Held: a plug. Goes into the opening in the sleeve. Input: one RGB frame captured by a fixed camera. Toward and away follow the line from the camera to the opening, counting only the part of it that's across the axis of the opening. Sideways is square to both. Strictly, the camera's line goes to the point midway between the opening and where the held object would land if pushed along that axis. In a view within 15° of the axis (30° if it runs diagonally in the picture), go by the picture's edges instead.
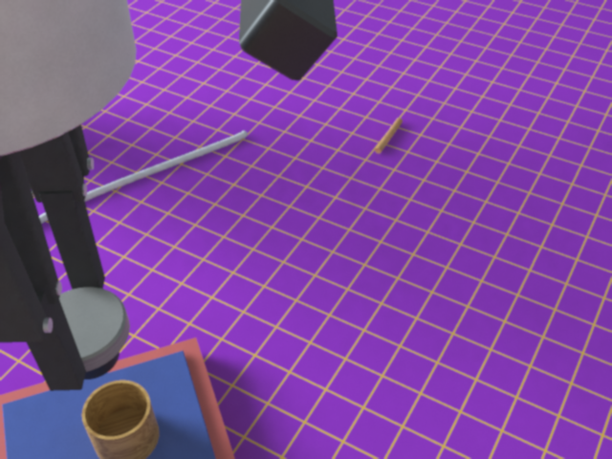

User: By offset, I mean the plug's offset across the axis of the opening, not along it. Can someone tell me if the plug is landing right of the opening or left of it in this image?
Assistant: It's landing left of it.
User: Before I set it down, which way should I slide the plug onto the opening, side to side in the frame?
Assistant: Right
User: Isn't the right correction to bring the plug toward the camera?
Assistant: Yes
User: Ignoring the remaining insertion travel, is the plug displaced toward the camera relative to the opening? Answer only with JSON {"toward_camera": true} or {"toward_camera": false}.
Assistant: {"toward_camera": false}
